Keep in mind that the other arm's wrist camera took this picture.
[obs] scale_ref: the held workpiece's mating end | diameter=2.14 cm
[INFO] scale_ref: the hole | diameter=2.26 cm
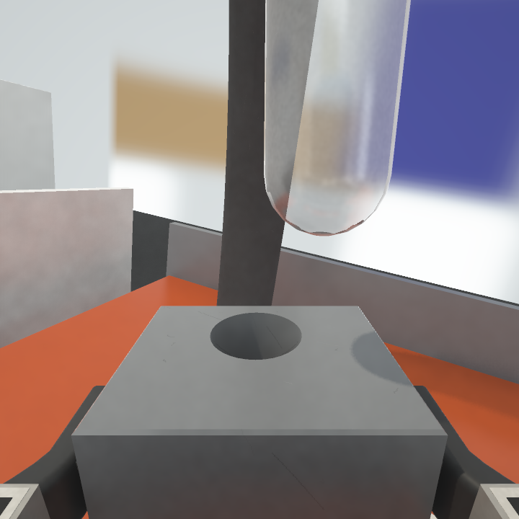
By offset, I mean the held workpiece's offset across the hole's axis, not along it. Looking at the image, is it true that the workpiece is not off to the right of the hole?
No

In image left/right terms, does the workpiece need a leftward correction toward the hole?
Yes

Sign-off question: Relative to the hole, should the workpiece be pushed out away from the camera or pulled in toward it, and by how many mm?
Out away from the camera, 12.4 mm

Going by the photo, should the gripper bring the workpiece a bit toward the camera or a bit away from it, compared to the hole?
A bit away from the camera, 12.4 mm.

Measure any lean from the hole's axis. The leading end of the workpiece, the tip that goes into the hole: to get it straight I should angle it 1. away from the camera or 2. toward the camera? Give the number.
1

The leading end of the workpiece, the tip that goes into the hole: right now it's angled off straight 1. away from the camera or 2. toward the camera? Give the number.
2

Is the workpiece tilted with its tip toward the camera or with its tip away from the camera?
It's tilted 2° with its tip toward the camera.
